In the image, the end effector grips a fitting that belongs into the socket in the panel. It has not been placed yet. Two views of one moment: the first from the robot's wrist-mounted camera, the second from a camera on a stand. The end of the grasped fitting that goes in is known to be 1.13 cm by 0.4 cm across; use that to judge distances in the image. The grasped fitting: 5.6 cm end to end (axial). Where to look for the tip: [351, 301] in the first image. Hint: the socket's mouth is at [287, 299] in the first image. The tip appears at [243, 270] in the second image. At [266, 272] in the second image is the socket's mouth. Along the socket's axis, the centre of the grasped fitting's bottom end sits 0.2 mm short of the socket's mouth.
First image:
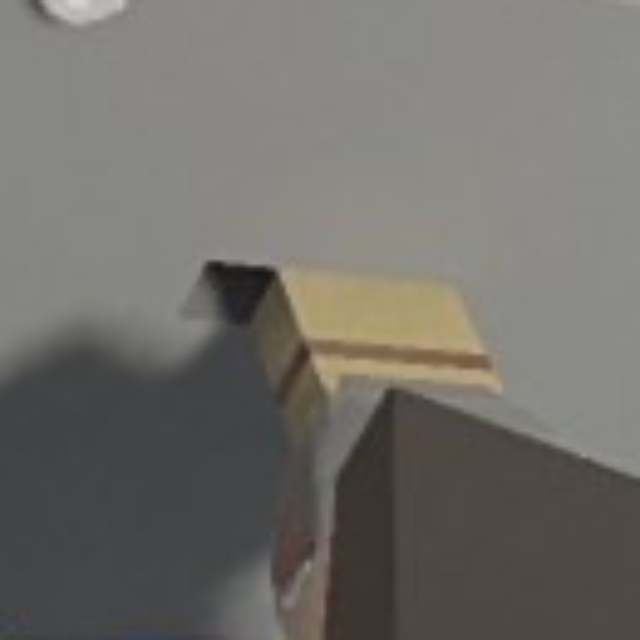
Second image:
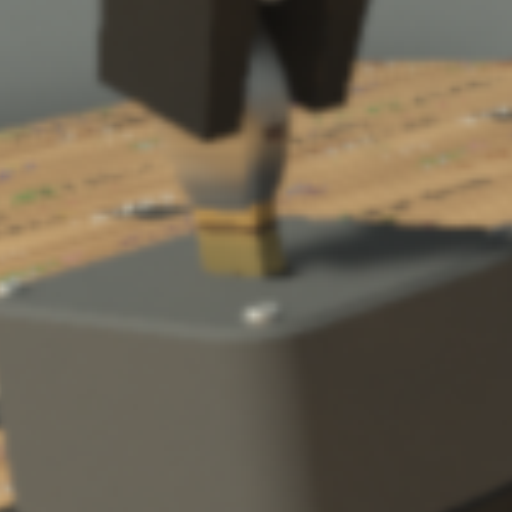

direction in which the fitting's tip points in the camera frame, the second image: [0.13, 0.97, 0.22]

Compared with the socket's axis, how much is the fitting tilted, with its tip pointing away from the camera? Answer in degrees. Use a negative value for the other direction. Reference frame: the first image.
0
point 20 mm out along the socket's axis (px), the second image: [244, 118]
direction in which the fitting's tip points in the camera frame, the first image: [-0.34, -0.56, 0.75]

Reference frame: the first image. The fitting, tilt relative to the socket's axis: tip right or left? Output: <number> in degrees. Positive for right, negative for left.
0
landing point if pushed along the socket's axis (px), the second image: [244, 272]
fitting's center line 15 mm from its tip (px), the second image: [227, 156]

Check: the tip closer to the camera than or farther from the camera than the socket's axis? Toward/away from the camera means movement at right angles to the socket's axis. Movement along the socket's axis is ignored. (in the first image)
farther

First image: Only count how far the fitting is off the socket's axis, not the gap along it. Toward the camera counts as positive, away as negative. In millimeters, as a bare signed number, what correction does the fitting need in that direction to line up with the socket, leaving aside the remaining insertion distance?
2.1
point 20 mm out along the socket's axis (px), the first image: [401, 592]
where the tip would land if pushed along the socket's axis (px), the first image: [350, 299]

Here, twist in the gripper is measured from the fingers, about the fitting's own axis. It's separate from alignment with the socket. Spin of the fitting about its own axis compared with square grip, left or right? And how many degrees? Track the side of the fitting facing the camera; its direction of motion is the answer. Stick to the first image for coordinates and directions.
0°

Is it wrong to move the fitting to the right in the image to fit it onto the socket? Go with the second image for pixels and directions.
No

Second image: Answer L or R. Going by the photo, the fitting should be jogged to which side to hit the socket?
R
